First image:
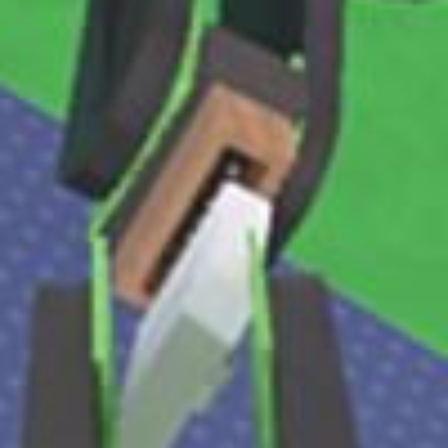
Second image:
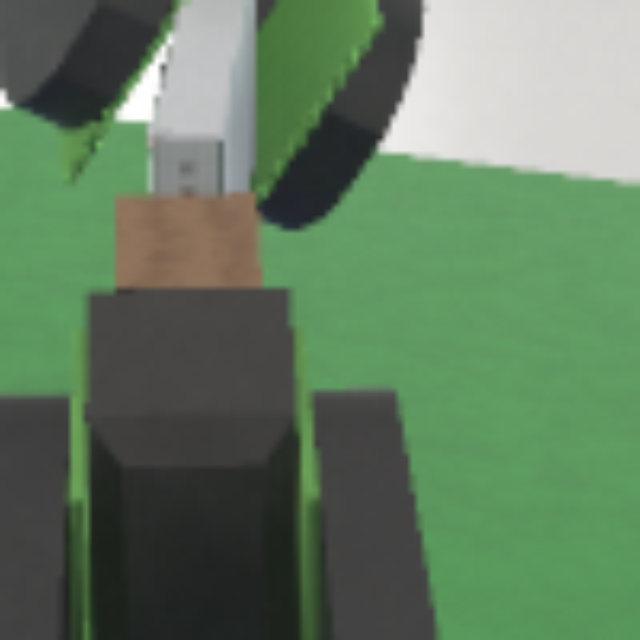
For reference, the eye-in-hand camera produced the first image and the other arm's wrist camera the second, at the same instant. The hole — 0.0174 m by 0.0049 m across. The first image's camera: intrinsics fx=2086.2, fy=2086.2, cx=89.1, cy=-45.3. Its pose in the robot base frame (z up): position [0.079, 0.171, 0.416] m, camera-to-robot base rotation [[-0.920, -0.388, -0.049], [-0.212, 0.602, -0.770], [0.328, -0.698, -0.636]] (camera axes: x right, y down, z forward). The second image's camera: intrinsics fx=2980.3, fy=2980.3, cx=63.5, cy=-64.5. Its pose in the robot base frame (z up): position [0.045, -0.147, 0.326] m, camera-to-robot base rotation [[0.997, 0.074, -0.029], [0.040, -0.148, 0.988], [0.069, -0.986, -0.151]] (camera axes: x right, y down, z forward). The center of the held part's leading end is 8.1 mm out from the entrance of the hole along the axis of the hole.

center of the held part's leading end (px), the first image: [204, 266]
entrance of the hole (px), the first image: [203, 228]
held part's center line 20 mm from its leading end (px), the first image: [181, 367]
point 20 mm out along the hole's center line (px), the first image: [209, 327]
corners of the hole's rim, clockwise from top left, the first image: [225, 142], [271, 165], [182, 312], [137, 290]
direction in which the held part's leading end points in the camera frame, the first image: [0.15, -0.27, 0.95]
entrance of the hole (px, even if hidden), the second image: [189, 327]
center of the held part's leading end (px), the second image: [188, 247]
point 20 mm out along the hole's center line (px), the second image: [185, 139]
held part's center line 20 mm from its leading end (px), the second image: [218, 80]
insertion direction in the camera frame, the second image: [-0.02, 0.52, -0.85]
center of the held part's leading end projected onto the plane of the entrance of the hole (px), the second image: [190, 327]
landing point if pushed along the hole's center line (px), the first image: [202, 228]
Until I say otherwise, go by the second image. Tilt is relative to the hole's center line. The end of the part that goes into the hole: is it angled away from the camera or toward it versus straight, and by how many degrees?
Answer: Toward the camera, 2°
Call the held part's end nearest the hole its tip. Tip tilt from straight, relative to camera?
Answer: 2° toward the camera.
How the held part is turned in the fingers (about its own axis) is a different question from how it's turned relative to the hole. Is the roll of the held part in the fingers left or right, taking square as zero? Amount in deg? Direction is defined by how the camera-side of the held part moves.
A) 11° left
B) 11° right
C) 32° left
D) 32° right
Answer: C
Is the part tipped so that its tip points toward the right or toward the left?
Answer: Its tip points toward the left.
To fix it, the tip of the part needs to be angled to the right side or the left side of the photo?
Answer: It needs to be angled to the right side.
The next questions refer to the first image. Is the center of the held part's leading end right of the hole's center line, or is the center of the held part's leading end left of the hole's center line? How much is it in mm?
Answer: left, 0.1 mm
